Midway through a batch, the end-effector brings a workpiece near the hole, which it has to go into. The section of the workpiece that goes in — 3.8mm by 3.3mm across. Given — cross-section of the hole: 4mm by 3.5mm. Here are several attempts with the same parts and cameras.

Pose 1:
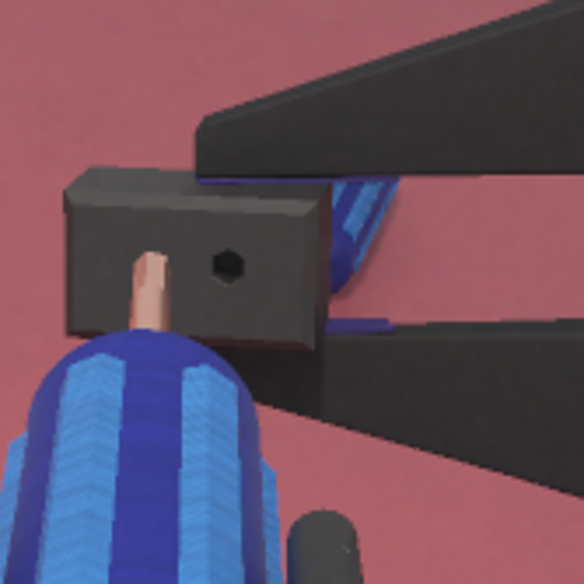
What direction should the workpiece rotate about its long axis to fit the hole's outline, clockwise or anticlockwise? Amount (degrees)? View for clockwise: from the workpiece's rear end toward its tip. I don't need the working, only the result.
Clockwise, 15.5°

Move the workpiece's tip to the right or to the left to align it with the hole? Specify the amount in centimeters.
Right, 0.34 cm

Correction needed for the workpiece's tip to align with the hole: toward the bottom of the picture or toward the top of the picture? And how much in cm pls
Down, 0.64 cm

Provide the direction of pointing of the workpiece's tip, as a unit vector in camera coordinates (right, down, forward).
[0.00, -0.48, 0.88]

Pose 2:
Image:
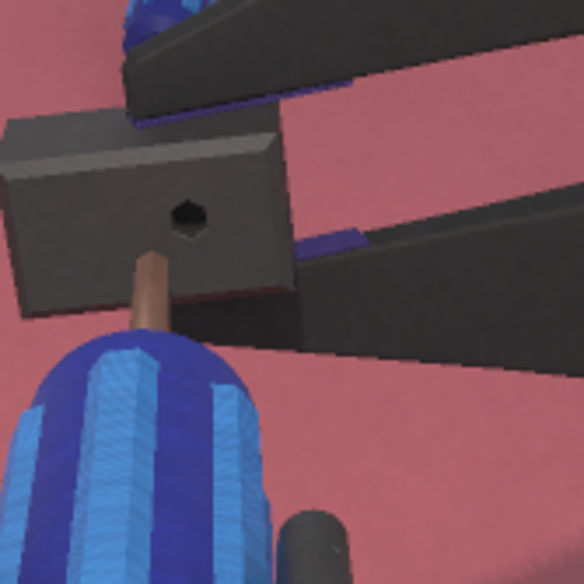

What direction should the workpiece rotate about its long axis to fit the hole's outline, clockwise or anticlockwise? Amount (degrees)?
Anticlockwise, 7.3°

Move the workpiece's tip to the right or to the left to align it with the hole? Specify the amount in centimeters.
Right, 0.31 cm

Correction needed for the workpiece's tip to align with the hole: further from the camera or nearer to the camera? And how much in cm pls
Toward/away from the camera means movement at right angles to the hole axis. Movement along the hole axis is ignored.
Nearer, 0.35 cm

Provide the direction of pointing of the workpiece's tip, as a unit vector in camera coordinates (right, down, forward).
[0.00, -0.48, 0.88]

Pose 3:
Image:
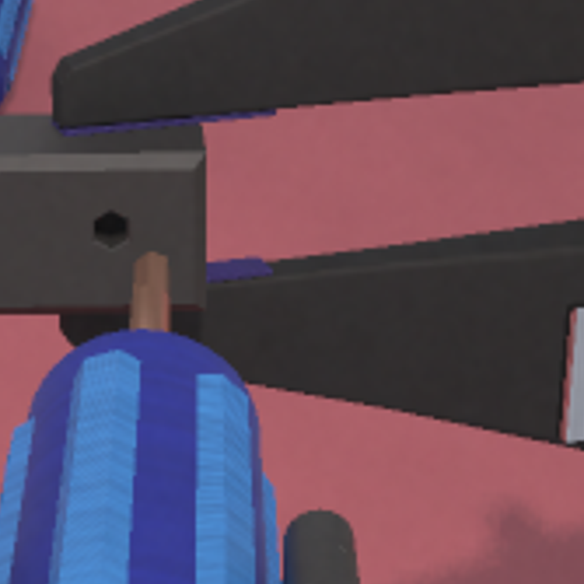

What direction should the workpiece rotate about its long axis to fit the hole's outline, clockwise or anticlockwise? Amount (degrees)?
Clockwise, 8.2°

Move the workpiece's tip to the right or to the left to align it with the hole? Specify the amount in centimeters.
Left, 0.39 cm

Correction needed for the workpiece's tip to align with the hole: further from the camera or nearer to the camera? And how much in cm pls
Nearer, 0.20 cm

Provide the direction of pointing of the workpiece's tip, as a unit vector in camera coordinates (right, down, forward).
[0.00, -0.48, 0.88]

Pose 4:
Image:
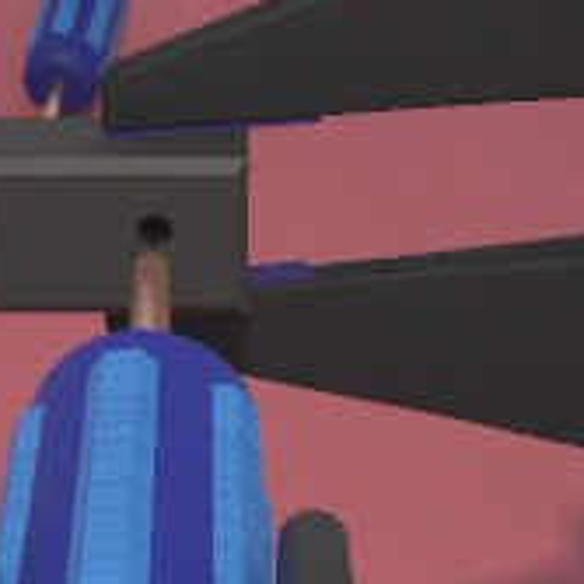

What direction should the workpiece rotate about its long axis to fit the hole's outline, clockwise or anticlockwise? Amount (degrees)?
0.0°

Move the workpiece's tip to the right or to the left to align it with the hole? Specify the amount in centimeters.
0.00 cm

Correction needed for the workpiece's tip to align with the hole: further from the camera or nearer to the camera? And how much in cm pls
0.00 cm

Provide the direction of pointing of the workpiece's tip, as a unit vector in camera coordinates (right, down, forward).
[0.00, -0.48, 0.88]

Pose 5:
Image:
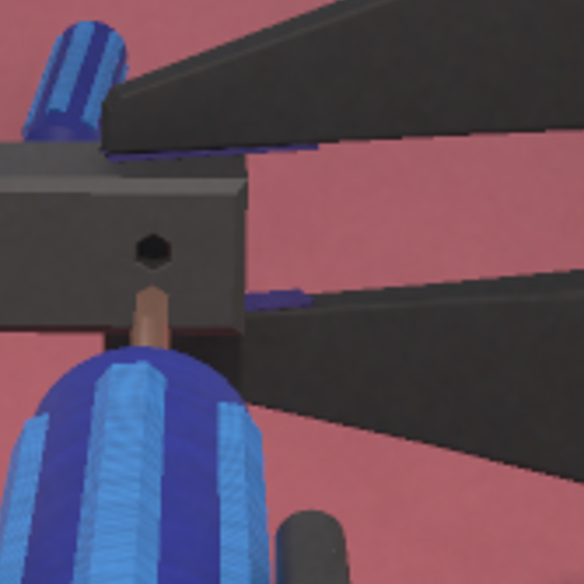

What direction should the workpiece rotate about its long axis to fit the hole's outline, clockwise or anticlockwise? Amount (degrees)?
Anticlockwise, 2.7°

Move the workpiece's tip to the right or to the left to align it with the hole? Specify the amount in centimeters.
Left, 0.02 cm

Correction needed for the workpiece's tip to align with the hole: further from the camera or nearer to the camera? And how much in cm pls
Nearer, 0.17 cm

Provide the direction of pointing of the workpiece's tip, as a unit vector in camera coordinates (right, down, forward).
[0.00, -0.44, 0.90]

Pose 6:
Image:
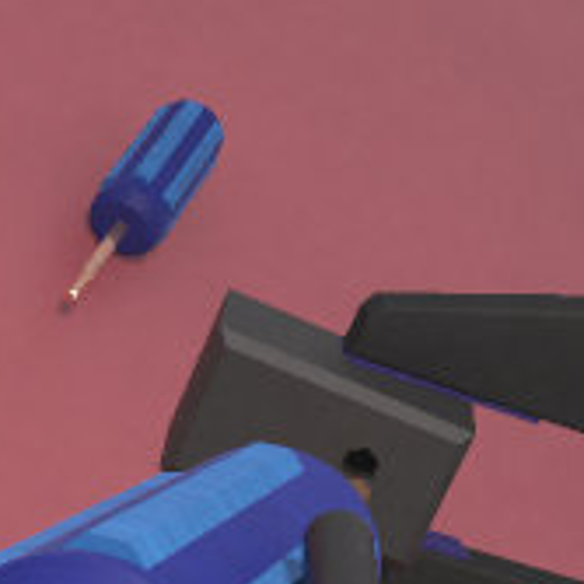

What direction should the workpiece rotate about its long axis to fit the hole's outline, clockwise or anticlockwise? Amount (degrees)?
Clockwise, 5.8°

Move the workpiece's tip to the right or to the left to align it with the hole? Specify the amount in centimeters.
Right, 0.05 cm

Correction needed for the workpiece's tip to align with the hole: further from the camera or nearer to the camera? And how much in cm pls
Nearer, 0.12 cm

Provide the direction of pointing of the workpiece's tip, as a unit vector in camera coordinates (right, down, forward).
[0.24, -0.19, 0.95]

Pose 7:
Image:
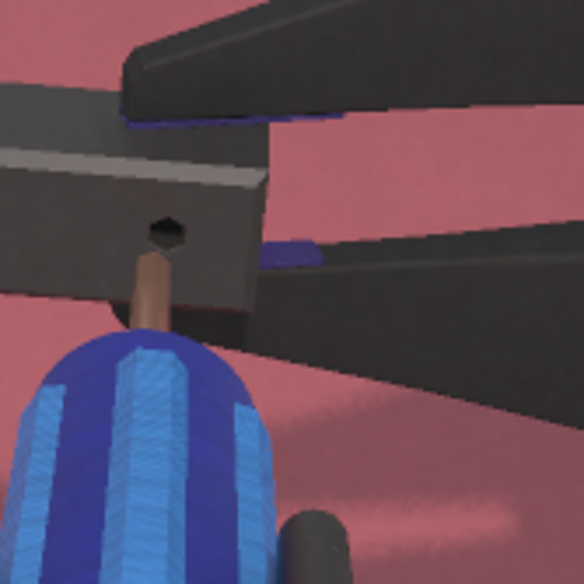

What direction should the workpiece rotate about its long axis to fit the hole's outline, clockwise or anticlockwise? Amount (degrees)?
Anticlockwise, 9.2°

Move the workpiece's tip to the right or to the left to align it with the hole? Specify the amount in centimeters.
Right, 0.13 cm

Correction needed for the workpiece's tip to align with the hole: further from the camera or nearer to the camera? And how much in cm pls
Further, 0.01 cm

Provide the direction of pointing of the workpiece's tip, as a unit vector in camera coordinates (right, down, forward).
[0.00, -0.48, 0.88]

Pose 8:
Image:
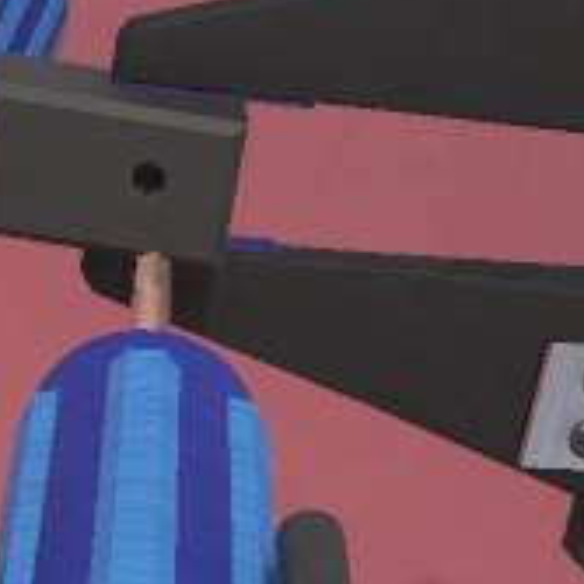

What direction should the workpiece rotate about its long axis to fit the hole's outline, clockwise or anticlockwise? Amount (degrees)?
0.0°

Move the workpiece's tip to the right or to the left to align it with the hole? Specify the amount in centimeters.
Left, 0.06 cm

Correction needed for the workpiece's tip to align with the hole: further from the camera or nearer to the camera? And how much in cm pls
Nearer, 0.16 cm

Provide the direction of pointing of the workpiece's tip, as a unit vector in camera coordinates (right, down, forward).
[0.00, -0.48, 0.88]
